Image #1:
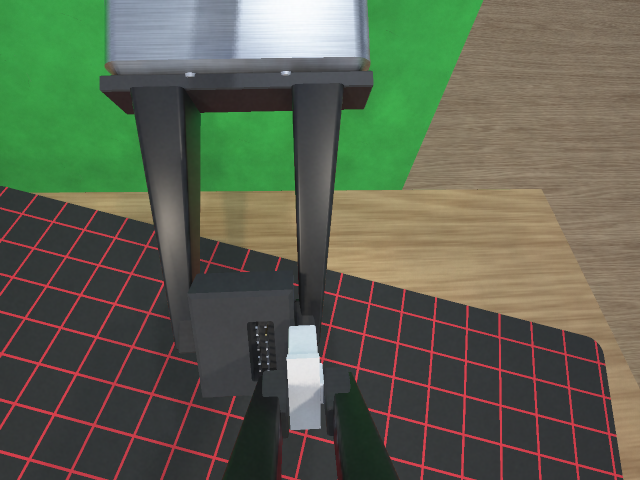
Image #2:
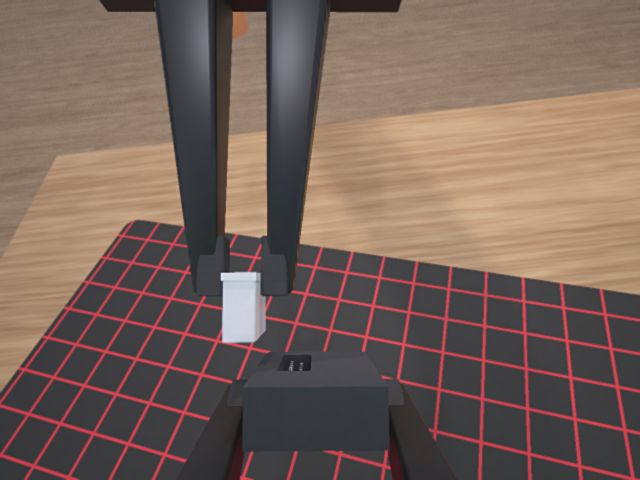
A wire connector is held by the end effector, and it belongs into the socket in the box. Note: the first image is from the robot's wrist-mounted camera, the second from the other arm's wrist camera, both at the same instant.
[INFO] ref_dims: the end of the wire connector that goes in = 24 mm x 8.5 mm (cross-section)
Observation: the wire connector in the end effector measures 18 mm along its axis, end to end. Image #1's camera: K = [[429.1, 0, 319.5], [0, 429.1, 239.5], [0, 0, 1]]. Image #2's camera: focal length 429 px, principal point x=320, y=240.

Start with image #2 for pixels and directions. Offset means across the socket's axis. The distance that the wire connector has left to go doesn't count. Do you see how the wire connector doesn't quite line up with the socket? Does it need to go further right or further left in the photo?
It needs to go further right.
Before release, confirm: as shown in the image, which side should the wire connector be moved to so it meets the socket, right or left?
Right
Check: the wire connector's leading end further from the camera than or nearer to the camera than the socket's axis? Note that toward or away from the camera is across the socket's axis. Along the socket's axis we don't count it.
Nearer
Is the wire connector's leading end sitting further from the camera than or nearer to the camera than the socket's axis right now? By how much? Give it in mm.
1.7 mm nearer
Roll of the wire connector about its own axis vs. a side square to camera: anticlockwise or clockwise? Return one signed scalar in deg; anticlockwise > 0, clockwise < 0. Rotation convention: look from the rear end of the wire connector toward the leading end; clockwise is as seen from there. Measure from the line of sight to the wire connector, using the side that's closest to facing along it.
-9
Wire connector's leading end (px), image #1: x=303, y=356
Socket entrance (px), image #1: x=262, y=352
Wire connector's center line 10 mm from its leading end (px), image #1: x=303, y=377
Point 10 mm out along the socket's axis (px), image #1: x=260, y=371
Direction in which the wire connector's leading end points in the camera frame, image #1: [-0.05, -0.37, 0.93]
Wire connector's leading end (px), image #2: x=245, y=336
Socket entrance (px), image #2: x=295, y=362
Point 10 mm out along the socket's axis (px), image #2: x=295, y=327
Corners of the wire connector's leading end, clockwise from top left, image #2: x=221, y=343, x=238, y=331, x=265, y=331, x=254, y=342
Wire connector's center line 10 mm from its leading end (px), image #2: x=246, y=301
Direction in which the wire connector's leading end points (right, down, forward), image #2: [0.00, 1.00, -0.09]
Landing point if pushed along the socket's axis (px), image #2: x=245, y=364
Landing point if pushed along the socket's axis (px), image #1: x=302, y=342
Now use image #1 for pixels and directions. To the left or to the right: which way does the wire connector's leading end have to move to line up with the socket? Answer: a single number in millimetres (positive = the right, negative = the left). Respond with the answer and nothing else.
-13.6
